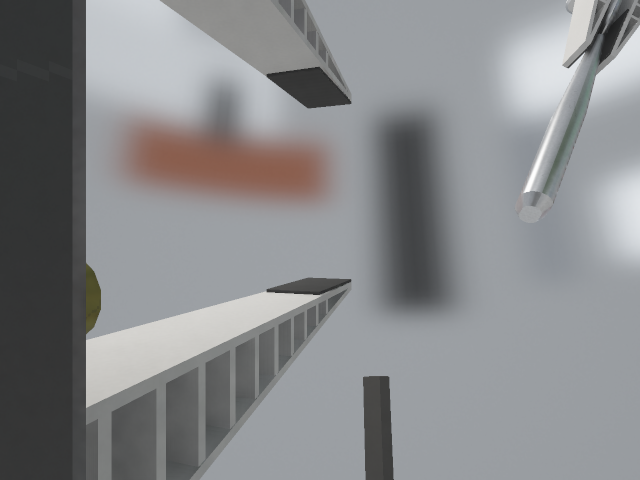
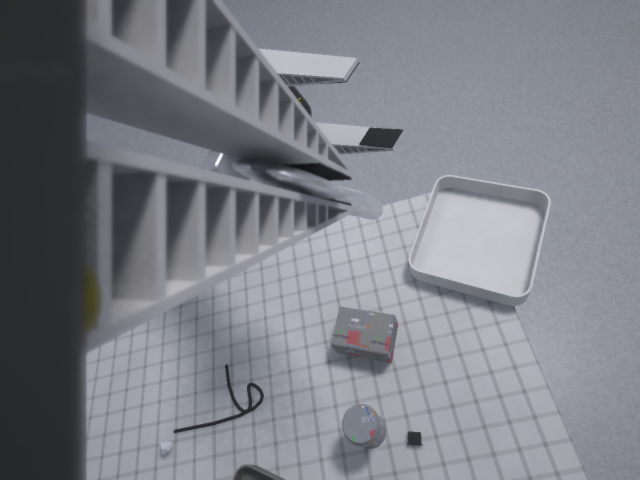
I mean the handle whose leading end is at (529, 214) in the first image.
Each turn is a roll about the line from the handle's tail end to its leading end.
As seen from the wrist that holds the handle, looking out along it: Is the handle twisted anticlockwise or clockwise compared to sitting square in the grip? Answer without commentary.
clockwise
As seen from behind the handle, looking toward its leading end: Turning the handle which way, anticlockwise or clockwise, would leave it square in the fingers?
anticlockwise
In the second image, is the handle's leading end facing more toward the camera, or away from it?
away
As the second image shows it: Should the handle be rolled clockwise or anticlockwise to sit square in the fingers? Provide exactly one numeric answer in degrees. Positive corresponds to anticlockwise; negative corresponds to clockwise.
+14.8
